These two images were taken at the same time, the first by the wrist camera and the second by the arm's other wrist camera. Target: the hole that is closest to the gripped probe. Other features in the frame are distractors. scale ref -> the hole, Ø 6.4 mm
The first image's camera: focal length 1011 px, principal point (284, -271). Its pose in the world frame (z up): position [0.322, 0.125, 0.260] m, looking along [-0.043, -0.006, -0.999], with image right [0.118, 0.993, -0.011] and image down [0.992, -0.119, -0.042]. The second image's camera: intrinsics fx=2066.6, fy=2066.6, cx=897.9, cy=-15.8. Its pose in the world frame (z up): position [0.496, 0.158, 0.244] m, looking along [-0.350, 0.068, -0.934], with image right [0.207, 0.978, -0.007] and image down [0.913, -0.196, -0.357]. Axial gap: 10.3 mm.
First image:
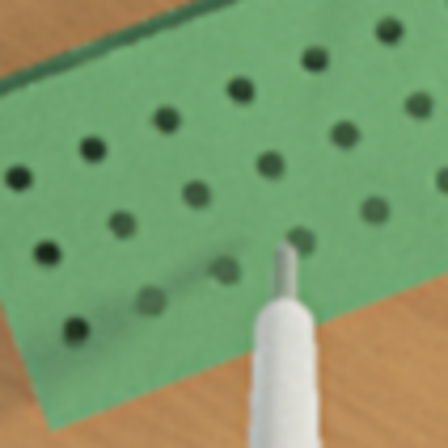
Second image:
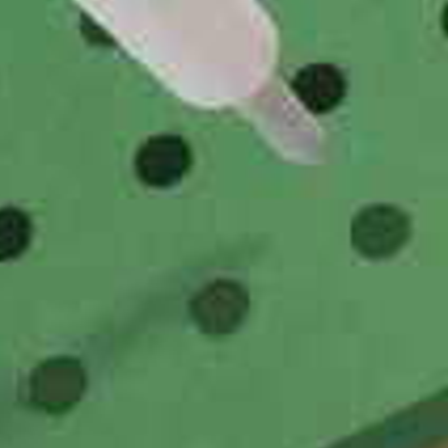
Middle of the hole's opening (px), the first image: (300, 241)
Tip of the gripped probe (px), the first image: (285, 240)
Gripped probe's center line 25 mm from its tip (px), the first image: (284, 300)
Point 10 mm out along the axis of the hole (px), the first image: (300, 263)
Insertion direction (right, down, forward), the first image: [0.01, 0.04, 1.00]
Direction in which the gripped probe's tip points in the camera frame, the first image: [0.00, 0.04, 1.00]
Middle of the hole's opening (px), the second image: (376, 228)
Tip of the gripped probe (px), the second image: (321, 160)
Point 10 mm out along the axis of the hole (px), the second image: (353, 205)
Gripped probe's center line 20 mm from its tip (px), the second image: (267, 102)
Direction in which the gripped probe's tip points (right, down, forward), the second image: [0.00, 0.36, 0.93]
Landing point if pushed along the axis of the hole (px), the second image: (346, 186)
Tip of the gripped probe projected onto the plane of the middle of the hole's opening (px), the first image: (285, 219)
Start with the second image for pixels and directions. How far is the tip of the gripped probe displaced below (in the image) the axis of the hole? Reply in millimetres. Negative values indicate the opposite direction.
-5
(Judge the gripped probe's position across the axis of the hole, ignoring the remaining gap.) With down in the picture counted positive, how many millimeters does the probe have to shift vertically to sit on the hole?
5 mm
